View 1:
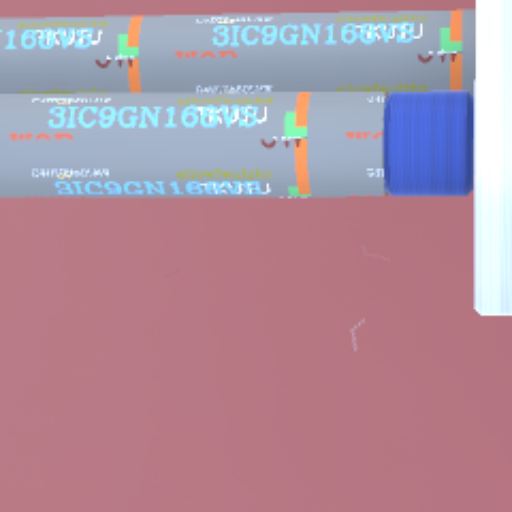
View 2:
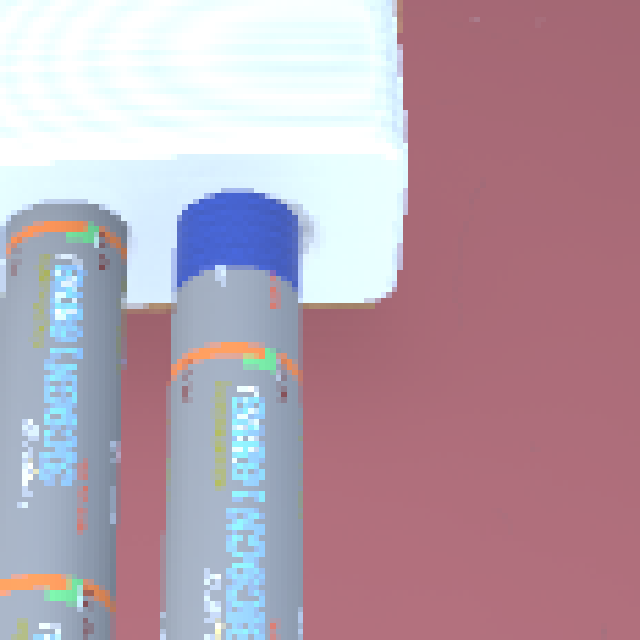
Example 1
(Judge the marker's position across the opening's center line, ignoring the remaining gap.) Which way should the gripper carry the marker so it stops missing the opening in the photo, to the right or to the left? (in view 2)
It should carry it to the right.
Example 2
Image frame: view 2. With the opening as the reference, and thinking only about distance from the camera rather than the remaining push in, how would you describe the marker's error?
Closer to the camera than the target
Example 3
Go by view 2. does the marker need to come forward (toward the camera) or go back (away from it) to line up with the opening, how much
back, 3.3 mm
